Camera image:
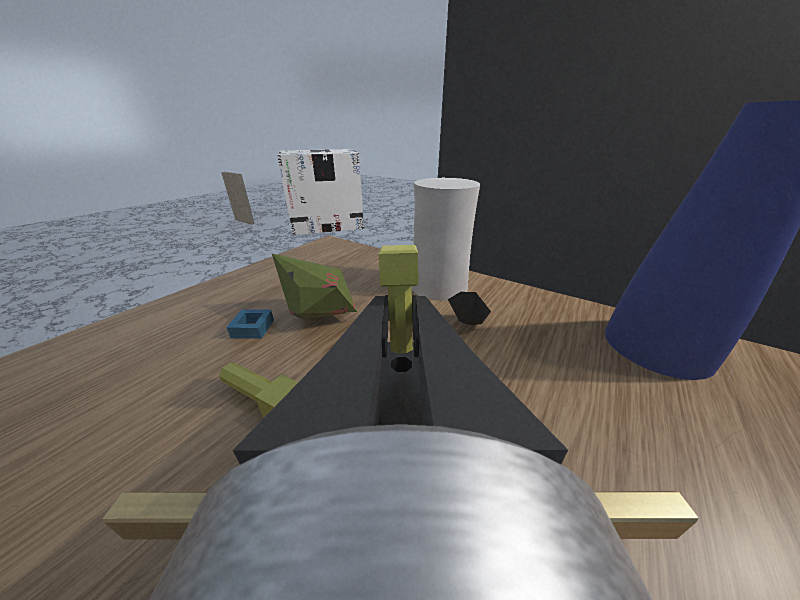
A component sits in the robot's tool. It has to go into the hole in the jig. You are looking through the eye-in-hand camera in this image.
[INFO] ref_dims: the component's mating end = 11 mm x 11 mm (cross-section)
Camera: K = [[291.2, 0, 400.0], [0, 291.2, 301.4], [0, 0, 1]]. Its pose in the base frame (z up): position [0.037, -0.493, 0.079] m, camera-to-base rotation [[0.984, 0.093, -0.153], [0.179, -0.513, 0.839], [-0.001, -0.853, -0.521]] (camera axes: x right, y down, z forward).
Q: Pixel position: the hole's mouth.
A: (401, 364)
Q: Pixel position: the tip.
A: (401, 347)
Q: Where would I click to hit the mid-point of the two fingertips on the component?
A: (400, 304)
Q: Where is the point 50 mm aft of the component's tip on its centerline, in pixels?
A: (398, 247)
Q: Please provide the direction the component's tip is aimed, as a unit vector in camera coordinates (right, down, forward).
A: [0.03, 0.94, 0.34]
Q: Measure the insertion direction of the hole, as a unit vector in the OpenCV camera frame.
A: [0.00, 0.85, 0.52]
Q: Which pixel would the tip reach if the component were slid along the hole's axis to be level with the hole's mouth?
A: (401, 366)
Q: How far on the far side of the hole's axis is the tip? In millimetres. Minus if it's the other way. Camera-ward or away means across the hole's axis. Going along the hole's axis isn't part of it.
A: -1.8
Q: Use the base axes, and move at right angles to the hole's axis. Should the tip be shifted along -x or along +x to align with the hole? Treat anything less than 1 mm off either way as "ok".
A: ok
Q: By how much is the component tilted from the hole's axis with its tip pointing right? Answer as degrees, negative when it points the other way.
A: 2
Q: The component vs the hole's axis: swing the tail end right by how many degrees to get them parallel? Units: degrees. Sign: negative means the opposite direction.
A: 2
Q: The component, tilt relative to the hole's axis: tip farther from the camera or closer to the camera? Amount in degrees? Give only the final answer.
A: closer, 12°
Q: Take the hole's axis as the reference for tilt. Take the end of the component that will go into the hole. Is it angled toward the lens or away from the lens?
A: Toward the lens
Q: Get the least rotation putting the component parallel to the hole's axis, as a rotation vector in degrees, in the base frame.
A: [11, 4, 0]
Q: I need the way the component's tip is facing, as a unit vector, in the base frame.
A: [0.07, -0.20, -0.98]
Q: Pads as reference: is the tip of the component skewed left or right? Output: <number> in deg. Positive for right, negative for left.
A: 2
